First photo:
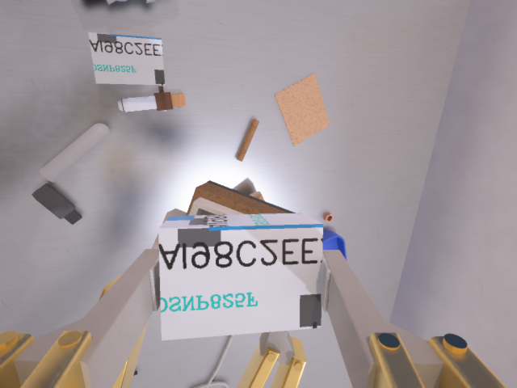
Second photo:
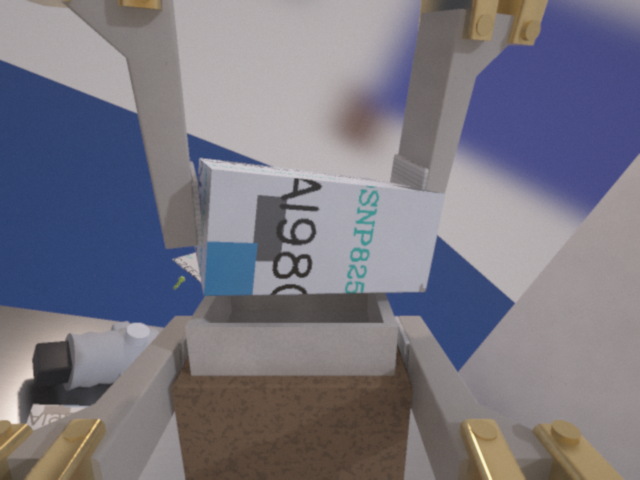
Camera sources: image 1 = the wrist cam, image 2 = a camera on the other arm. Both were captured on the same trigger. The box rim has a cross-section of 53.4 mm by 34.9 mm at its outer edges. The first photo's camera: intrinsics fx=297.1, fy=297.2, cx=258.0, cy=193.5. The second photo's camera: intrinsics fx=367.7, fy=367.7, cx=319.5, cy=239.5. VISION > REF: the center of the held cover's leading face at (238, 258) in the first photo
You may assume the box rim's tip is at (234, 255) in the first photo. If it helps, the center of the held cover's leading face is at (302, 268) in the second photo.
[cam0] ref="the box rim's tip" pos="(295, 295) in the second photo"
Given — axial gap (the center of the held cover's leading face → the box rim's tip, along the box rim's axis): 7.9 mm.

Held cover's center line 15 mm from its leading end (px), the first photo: (241, 269)
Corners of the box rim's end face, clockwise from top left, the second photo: (220, 271), (377, 271), (398, 327), (185, 327)
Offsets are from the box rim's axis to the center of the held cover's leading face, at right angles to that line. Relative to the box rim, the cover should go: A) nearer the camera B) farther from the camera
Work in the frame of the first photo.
B
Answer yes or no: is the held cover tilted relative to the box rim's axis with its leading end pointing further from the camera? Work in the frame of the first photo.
Yes
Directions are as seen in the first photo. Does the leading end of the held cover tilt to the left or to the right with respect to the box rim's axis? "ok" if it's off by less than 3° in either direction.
Left
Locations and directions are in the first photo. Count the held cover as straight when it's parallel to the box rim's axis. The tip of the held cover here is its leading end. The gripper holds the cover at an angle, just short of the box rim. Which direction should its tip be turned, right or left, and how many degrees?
Right, 8.1 degrees
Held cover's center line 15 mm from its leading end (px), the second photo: (308, 218)
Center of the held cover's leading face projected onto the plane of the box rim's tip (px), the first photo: (239, 252)
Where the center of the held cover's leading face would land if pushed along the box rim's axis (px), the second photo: (302, 292)
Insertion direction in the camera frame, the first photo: [0.01, -0.13, 0.99]
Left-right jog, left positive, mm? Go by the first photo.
2.2 mm
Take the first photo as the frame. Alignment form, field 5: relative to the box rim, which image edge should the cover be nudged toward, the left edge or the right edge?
Left edge
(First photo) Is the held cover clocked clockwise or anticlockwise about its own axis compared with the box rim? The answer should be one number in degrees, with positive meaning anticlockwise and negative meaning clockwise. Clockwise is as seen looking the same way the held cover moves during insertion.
20.8
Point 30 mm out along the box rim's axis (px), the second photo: (293, 195)
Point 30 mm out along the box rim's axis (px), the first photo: (227, 281)
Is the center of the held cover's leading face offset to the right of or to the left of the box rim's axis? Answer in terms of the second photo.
Right
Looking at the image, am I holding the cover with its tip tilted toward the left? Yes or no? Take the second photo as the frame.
Yes
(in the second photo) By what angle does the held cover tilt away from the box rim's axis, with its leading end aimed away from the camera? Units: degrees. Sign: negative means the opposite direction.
-5.0
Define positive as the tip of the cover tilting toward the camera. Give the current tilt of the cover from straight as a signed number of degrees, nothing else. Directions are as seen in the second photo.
5.0
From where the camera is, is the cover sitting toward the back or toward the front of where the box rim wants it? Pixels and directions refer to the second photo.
back
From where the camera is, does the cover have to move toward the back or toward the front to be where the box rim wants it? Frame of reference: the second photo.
front
